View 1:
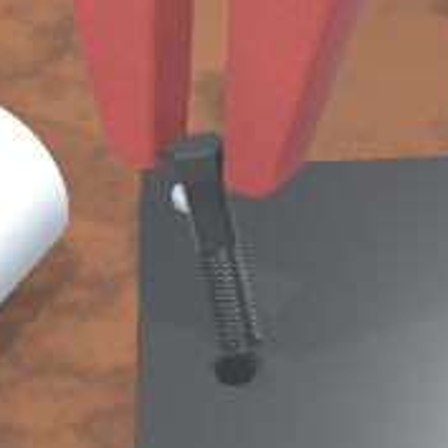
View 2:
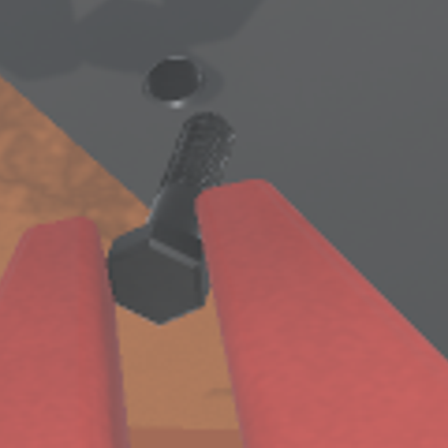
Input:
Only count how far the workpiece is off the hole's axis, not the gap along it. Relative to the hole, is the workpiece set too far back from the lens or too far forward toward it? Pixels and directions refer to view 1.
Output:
Too far forward toward the lens, 2 mm.
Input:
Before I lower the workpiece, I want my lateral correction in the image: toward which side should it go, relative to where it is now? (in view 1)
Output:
The left.
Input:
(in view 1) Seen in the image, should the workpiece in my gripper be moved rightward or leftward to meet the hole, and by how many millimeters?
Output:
Leftward, 1 mm
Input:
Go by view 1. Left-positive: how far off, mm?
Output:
-1 mm
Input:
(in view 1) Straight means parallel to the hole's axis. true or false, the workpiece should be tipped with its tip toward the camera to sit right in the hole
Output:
false
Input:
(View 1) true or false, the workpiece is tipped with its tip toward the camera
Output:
true
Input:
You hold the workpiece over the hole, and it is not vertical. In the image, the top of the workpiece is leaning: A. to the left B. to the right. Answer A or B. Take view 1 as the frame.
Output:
A
